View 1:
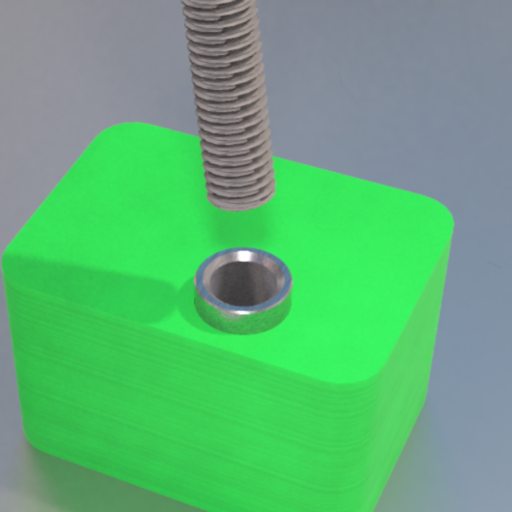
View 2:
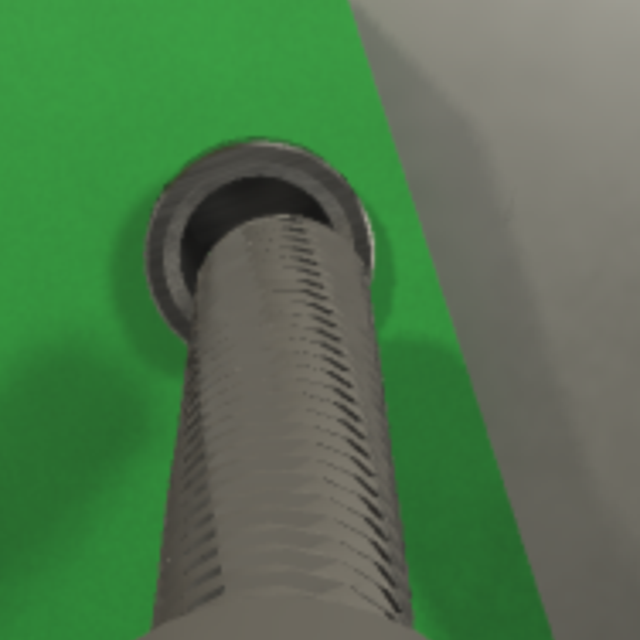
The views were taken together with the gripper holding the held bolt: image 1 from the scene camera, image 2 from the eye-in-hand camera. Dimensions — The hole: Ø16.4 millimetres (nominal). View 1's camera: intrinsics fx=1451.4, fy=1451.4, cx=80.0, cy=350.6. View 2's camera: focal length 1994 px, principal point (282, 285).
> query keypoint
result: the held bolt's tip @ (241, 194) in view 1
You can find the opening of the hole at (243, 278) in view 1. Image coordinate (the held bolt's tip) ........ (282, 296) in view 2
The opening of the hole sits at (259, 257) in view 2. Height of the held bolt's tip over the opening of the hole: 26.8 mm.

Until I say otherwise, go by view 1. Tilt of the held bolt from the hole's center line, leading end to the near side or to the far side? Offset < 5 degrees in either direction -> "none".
Near side
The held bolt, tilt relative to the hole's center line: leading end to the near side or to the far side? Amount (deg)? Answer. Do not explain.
9 degrees to the near side
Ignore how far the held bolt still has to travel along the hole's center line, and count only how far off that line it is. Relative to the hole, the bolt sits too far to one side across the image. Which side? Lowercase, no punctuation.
left
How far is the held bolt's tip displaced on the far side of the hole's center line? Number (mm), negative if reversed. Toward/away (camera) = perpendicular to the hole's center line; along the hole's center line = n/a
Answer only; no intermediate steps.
-1.0
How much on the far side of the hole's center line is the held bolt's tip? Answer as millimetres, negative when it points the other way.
-1.0
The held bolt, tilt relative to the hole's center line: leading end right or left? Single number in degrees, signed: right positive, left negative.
7
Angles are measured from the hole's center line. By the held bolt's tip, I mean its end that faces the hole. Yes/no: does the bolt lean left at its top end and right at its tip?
yes
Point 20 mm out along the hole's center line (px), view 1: (245, 214)
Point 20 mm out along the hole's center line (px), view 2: (265, 285)
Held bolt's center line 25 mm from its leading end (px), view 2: (282, 404)
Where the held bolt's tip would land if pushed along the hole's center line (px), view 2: (272, 257)
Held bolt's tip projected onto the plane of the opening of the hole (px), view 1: (239, 281)
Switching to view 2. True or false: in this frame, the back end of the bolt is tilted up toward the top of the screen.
False
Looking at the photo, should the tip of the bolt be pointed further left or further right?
It should be pointed further left.
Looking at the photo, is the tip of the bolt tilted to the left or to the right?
To the right.
